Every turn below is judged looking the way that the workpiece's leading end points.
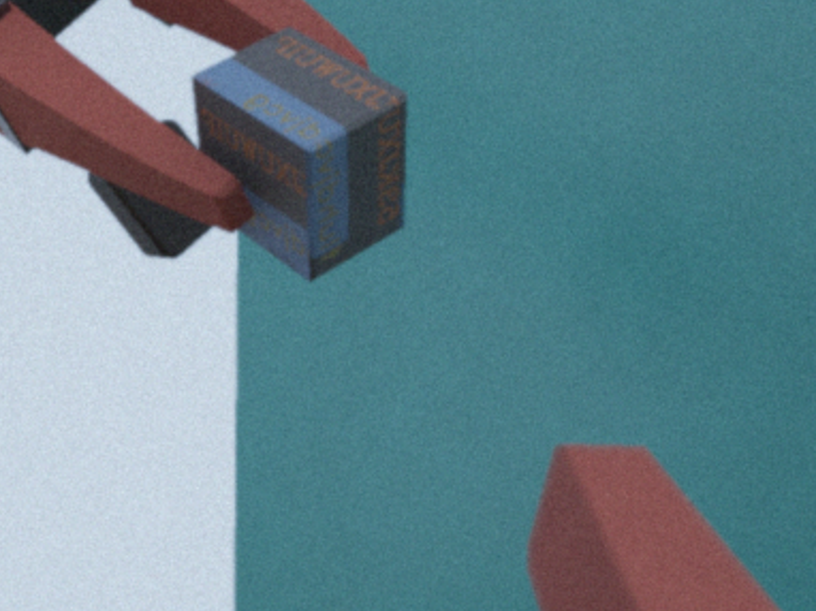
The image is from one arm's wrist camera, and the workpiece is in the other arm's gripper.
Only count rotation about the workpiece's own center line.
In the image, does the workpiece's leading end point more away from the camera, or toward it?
toward
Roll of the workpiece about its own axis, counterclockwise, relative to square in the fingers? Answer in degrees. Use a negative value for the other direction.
18
